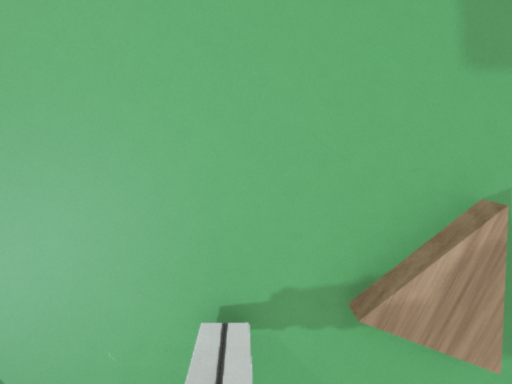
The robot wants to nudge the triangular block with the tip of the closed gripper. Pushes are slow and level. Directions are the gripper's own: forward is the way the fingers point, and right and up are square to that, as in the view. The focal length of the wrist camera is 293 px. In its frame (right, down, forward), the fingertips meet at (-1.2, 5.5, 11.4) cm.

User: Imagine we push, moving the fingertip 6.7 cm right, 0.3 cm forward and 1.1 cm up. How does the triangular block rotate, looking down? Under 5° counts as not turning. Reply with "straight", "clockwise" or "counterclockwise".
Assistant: straight

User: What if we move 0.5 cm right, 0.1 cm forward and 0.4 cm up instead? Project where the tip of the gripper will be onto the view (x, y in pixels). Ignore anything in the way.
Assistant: (238, 322)

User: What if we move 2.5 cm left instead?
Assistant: (160, 332)

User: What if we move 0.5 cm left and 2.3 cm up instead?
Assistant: (209, 286)
